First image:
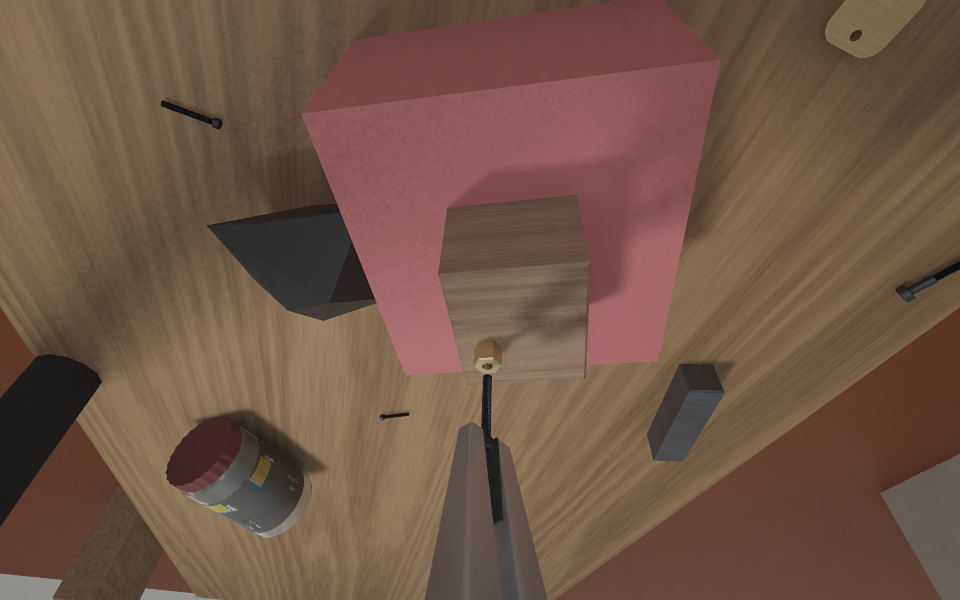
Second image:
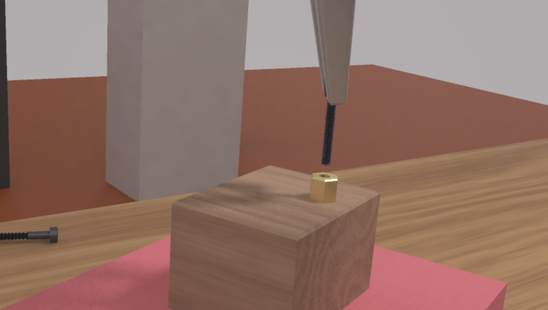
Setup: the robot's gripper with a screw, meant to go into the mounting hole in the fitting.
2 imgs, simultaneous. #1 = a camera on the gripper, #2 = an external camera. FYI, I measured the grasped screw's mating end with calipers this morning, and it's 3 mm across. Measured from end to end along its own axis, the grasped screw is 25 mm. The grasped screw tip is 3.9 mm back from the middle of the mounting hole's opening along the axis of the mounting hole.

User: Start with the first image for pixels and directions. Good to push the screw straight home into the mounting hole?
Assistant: Yes. It's lined up and straight, so guide it straight in.
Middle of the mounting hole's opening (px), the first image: (487, 366)
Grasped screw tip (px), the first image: (487, 376)
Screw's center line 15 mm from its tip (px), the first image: (486, 418)
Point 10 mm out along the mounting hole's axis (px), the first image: (486, 392)
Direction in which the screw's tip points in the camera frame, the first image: [0.04, -0.70, 0.71]
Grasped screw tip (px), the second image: (325, 164)
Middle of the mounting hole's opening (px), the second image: (324, 176)
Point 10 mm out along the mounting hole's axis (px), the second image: (327, 144)
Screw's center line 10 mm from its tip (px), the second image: (328, 132)
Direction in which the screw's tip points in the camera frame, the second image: [-0.07, 0.96, 0.27]
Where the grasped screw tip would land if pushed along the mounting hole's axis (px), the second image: (324, 175)
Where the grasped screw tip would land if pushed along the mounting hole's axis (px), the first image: (487, 366)
